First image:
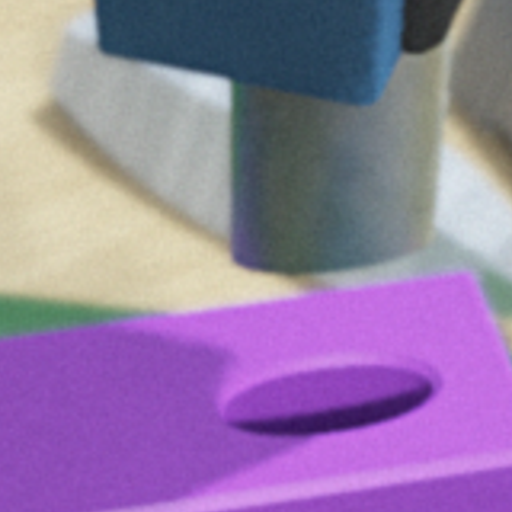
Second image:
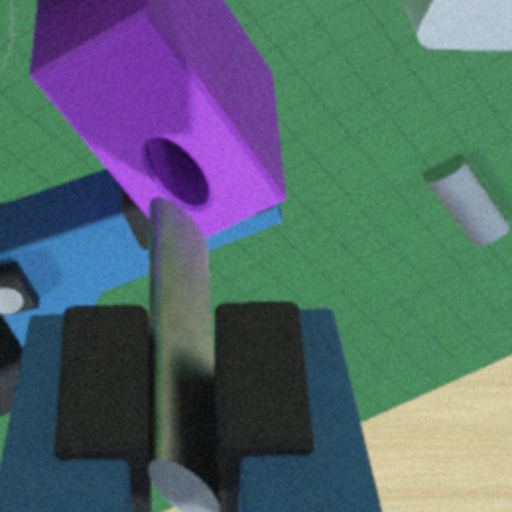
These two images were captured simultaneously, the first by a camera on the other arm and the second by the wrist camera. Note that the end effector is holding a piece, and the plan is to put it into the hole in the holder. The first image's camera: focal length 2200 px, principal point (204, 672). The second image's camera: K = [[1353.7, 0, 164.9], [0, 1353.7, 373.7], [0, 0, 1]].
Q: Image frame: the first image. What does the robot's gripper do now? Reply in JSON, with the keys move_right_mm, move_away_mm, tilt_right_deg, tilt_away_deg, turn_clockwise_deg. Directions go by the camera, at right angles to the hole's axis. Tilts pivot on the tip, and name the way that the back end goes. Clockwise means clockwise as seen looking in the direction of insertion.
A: {"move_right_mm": 0.1, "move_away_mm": 0.0, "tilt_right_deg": 0, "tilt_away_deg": 0, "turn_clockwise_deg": 0}

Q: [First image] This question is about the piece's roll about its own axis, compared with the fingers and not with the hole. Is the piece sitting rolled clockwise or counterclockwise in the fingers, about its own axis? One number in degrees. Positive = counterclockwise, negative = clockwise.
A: 31
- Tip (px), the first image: (333, 245)
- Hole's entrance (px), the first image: (328, 393)
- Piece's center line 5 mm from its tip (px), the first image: (336, 160)
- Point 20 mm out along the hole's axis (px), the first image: (341, 62)
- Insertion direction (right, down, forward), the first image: [0.01, 0.64, 0.77]
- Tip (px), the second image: (178, 229)
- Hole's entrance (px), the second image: (178, 174)
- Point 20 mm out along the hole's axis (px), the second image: (180, 295)
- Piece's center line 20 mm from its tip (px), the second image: (182, 362)
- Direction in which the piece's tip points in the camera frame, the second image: [-0.01, -0.72, 0.69]
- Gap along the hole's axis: 10 mm
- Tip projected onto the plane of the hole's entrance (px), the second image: (177, 174)
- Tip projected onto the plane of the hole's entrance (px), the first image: (327, 393)
